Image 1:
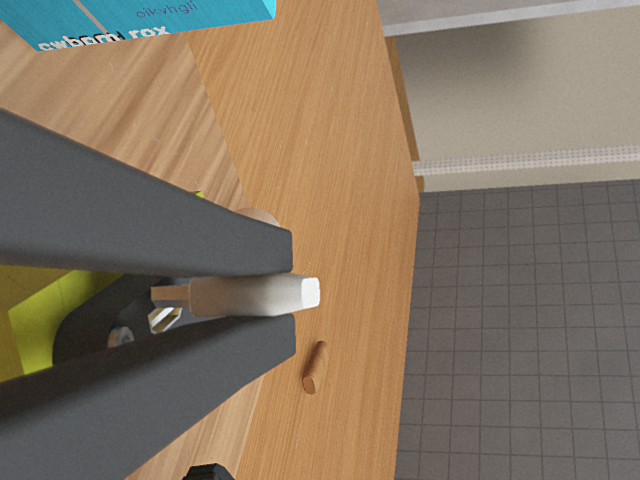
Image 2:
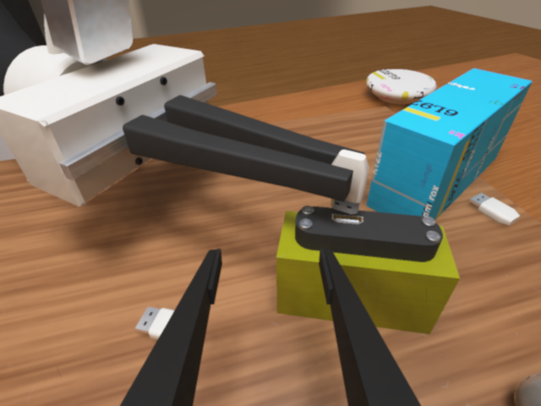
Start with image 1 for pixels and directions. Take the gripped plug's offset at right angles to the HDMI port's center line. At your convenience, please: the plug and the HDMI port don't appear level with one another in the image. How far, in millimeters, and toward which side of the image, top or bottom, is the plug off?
Toward the top, 3.8 mm
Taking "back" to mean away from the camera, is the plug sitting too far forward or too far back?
too far forward
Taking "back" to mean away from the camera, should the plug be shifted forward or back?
back
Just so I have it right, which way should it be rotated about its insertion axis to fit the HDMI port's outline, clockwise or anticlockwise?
Anticlockwise
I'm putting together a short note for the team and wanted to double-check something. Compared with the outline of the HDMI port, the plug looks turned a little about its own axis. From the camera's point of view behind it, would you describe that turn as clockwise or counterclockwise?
Clockwise
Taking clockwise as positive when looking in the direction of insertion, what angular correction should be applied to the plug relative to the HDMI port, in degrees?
-19°
